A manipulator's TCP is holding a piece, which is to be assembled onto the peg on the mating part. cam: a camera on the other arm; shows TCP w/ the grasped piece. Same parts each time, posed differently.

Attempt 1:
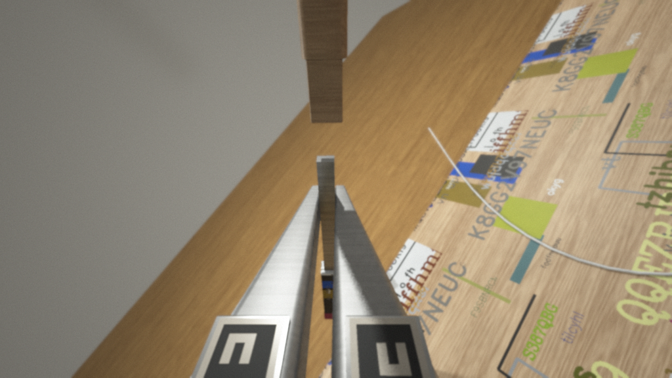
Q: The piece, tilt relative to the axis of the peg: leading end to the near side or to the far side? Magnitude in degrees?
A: 0°
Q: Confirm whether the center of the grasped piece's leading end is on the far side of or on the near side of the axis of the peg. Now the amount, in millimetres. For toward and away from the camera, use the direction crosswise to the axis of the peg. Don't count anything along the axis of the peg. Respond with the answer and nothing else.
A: Far side, 6 mm
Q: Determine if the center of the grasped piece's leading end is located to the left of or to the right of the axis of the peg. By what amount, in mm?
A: Right, 1 mm
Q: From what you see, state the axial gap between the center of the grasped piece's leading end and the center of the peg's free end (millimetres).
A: 14 mm

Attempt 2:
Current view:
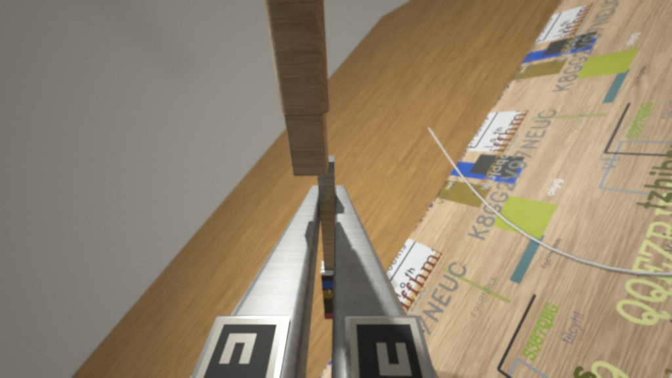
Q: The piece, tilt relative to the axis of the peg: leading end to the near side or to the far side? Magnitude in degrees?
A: Near side, 3°
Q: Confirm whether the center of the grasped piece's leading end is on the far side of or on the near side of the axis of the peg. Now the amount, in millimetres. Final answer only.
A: Near side, 10 mm
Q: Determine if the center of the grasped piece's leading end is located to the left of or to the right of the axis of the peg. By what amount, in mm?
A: Left, 5 mm
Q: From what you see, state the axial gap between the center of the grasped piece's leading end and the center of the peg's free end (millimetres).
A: 2 mm

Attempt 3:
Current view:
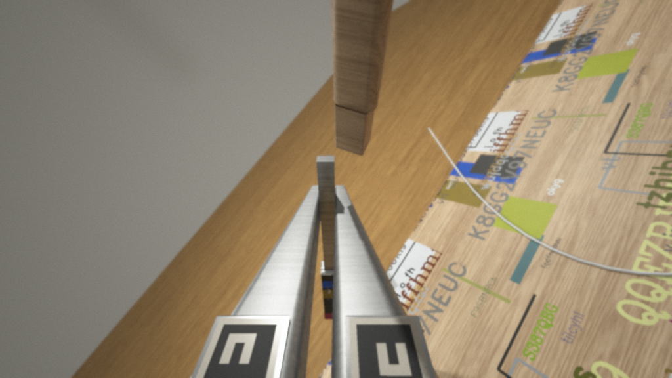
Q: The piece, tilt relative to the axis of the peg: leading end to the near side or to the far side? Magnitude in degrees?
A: Far side, 21°
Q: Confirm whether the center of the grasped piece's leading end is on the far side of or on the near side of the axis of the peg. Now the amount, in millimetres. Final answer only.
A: Far side, 6 mm
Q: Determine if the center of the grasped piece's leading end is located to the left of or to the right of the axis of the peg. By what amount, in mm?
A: Right, 11 mm
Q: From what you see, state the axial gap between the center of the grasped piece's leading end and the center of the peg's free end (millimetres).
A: 3 mm

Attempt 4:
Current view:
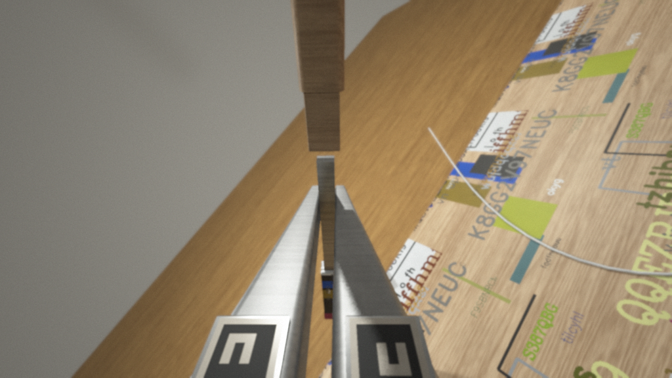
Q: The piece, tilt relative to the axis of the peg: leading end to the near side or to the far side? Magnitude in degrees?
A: 0°
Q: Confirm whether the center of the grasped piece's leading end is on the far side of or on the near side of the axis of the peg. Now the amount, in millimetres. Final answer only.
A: 0 mm
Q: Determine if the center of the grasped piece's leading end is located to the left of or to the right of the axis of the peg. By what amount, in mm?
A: 0 mm
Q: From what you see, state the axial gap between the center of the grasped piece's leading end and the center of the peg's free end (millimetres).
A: 5 mm

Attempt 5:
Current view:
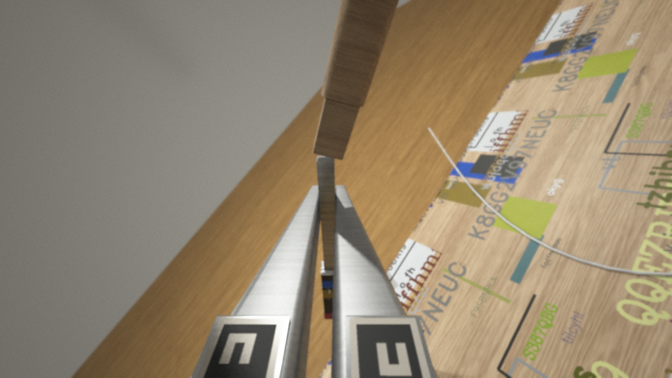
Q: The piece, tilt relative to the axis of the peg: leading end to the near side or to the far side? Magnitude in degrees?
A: Far side, 3°
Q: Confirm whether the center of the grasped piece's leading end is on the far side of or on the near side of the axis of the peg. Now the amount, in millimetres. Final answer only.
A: 0 mm
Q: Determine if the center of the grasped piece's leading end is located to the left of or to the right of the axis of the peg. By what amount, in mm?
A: Right, 1 mm
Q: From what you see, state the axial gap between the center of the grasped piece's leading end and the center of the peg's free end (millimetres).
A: 3 mm

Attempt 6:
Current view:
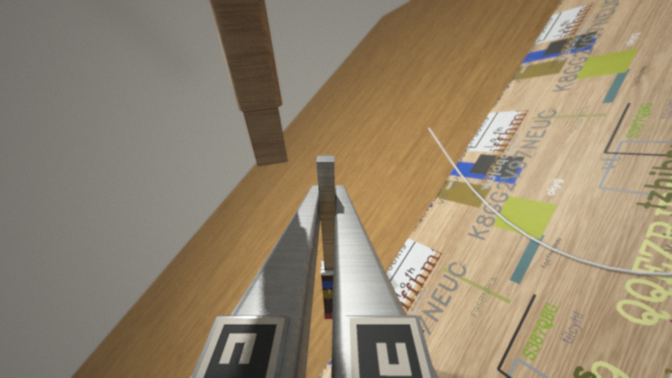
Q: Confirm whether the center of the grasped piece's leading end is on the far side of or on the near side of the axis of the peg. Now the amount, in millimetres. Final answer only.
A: Far side, 4 mm
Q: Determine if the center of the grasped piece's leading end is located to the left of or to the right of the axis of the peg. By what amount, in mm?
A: Left, 20 mm
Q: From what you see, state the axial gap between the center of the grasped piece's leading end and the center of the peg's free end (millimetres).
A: 0 mm

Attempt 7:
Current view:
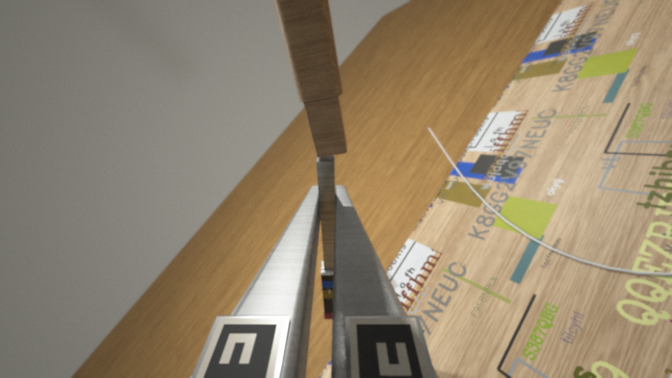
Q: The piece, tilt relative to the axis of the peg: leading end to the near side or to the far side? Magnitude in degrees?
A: 0°
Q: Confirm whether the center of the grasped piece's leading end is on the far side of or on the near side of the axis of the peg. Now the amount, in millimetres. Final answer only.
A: Far side, 1 mm
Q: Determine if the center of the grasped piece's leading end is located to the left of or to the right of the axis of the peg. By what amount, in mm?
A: Right, 3 mm
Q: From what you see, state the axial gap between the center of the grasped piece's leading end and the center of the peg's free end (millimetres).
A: 3 mm

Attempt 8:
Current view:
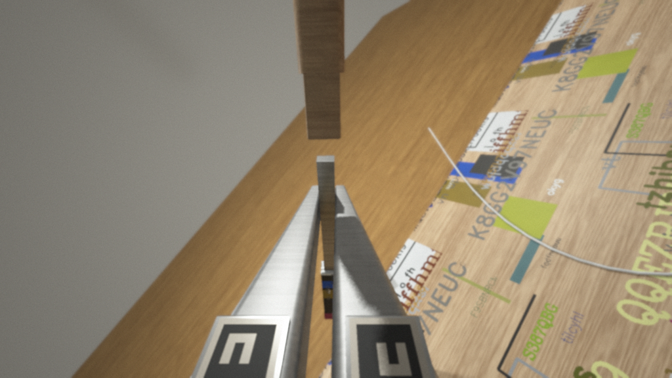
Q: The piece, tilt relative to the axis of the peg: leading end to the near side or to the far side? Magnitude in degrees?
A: Near side, 10°
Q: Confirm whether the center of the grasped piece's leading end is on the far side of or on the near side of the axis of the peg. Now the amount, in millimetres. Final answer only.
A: Near side, 2 mm
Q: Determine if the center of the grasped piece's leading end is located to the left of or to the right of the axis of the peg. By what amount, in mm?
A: 0 mm
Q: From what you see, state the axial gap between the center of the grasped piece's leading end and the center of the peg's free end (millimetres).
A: 10 mm
